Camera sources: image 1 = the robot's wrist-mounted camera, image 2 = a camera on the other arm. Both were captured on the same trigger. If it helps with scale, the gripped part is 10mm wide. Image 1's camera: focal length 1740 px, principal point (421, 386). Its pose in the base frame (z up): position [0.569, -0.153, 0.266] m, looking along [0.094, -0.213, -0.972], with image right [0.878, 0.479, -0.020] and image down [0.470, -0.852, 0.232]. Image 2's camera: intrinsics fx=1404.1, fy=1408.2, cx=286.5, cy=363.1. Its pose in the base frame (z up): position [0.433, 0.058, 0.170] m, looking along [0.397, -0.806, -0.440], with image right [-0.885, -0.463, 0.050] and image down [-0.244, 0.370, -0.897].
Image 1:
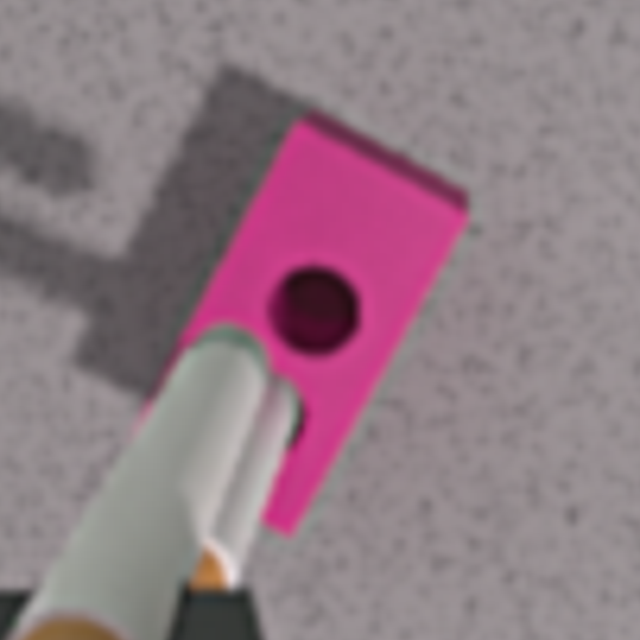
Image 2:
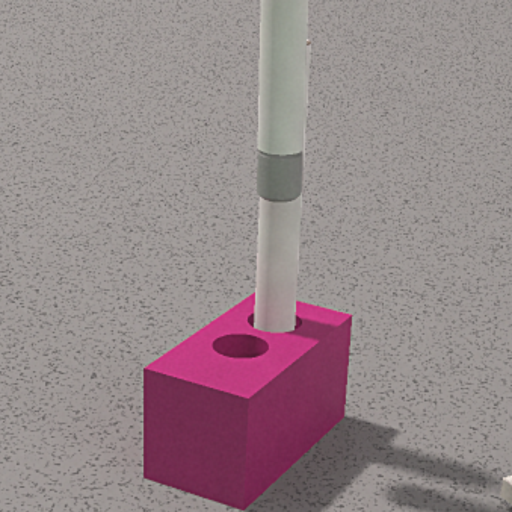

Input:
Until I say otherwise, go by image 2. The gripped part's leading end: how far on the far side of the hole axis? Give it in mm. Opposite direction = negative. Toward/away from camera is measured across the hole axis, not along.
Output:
-0.8
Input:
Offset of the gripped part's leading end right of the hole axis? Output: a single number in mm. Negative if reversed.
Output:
7.2
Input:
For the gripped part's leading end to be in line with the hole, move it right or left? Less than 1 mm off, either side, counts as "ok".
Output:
left
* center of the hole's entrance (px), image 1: (314, 311)
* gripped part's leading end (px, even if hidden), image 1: (228, 363)
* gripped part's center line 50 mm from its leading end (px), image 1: (168, 485)
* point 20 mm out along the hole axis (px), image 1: (302, 341)
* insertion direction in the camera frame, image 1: [0.02, -0.23, 0.97]
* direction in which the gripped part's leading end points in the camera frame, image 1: [0.00, -0.23, 0.97]
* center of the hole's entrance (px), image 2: (240, 346)
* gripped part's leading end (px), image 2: (279, 196)
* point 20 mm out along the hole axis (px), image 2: (243, 266)
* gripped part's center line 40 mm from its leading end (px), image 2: (284, 13)
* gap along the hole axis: 37.3 mm
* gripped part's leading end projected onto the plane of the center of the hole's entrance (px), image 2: (271, 348)
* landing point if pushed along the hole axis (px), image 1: (262, 304)
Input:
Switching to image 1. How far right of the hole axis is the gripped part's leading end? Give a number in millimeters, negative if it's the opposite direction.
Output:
-7.2
